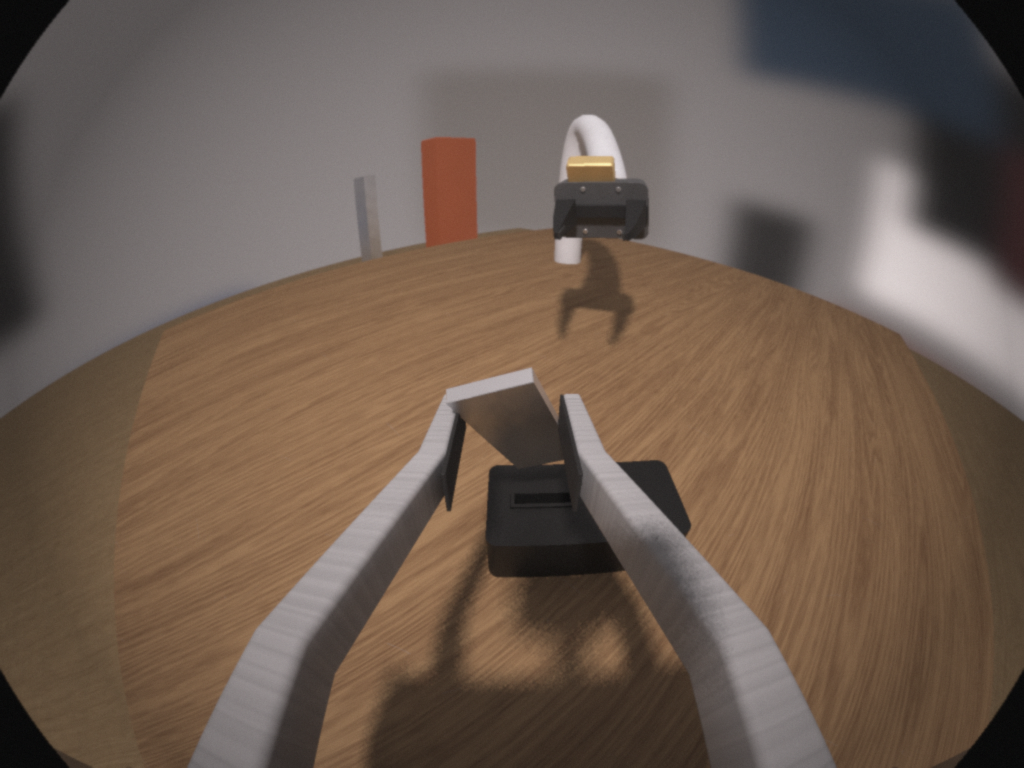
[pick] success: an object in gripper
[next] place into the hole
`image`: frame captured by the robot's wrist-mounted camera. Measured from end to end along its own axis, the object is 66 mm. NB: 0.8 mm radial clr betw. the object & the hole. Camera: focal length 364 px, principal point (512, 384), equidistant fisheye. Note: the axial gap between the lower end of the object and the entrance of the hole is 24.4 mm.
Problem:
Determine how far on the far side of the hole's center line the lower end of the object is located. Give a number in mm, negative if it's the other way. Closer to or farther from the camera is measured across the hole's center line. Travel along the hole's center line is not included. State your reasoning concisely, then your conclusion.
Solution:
Tip at (546, 458), hole at (543, 498)
Gap along the axis ≈ 24.4 mm
Pushed straight in, it lands at (543, 495)
Its miss has a component of 2.9 px to the far side
Scale that way ≈ 1.6 px/mm
Offset = 2.9 / 1.6 = 1.8 mm
=> 1.8

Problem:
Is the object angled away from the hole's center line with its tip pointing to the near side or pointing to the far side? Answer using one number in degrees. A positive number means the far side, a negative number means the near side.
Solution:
30

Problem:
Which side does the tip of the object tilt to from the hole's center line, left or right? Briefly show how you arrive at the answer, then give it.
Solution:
Tip at (546, 458)
50 mm back along its center line: (507, 410)
If it were straight, that would be at (554, 353)
The difference has a component of 40.0 px left
At about 3.06 px/mm, that's 40.0 / 3.06 = 13.1 mm
Its top leans asin(13.1 / 50) = 15° that way, so its tip points right
=> Right

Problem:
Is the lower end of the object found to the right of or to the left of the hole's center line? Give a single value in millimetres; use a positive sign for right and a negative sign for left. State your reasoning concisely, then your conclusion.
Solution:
Tip at (546, 458), hole at (543, 498)
Gap along the axis ≈ 24.4 mm
Pushed straight in, it lands at (543, 495)
Its miss has a component of 0.7 px left
Scale that way ≈ 2.13 px/mm
Offset = 0.7 / 2.13 = 0.3 mm
=> -0.3

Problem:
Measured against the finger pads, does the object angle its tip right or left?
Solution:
Right

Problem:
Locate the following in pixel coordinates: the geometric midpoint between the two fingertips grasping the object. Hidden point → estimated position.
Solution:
(511, 411)

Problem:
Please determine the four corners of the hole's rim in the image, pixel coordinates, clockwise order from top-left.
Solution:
(514, 493), (571, 492), (572, 502), (514, 503)

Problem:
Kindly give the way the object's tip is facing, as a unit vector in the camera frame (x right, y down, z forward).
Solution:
[0.32, 0.47, 0.82]

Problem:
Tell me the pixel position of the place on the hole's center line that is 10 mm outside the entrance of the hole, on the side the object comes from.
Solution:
(544, 484)
